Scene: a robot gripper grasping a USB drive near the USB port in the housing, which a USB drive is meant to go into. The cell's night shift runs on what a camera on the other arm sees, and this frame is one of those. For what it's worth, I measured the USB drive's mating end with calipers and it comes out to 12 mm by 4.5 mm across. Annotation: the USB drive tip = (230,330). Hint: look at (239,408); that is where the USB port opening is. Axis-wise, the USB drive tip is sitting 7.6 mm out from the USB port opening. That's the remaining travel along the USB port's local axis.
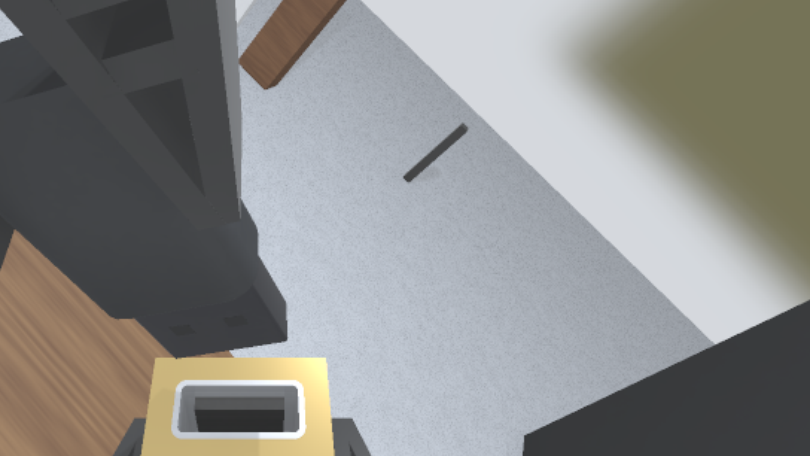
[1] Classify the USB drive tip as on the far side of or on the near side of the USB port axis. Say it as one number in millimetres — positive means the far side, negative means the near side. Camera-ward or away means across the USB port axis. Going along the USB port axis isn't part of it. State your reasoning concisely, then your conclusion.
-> Leading end at (230,330), USB port at (239,408)
Gap along the axis ≈ 7.6 mm
Pushed straight in, it lands at (233,367)
Its miss has a component of 41.5 px to the far side
Scale that way ≈ 8.87 px/mm
Offset = 41.5 / 8.87 = 4.7 mm
So: 4.7
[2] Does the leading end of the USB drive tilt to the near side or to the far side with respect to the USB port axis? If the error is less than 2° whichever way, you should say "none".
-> Far side
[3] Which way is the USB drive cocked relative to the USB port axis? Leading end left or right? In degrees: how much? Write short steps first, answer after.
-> Leading end at (230,330)
30 mm back along its center line: (68,124)
If it were straight, that would be at (212,84)
The difference has a component of 146.9 px left
At about 15.61 px/mm, that's 146.9 / 15.61 = 9.4 mm
Its back end leans asin(9.4 / 30) = 18° that way, so its leading end points right
So: Right, 18°
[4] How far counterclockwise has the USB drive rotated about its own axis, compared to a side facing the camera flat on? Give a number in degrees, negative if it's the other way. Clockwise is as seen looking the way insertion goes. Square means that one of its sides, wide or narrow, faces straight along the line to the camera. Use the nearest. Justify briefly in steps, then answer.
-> Across its leading end, its midline runs from (176,339) to (287,321)
Square to the camera, that would run from (183,370) to (276,292)
So it's rolled about 35° clockwise
So: -35
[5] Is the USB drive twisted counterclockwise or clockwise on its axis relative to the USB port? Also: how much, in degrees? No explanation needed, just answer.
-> 0°
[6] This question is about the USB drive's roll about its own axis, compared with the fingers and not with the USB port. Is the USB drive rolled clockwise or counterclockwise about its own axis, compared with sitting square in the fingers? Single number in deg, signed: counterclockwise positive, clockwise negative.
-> 0
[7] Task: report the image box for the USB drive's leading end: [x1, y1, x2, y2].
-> [174, 301, 288, 360]
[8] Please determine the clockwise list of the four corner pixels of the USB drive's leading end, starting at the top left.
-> (178,319), (286,301), (288,342), (174,360)
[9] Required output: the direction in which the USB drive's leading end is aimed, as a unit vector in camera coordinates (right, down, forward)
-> [0.31, 0.63, 0.71]
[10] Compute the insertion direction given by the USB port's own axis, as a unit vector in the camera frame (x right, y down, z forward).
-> [0.00, 0.72, 0.69]
